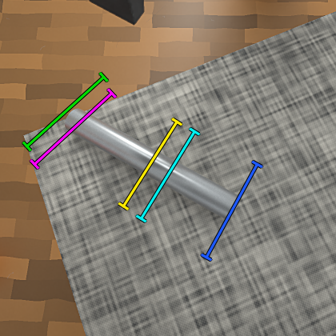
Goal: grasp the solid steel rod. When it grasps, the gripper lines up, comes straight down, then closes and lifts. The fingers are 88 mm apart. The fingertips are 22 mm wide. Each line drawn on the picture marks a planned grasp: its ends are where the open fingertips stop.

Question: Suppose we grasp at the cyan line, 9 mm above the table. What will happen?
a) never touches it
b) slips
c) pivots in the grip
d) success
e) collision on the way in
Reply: d
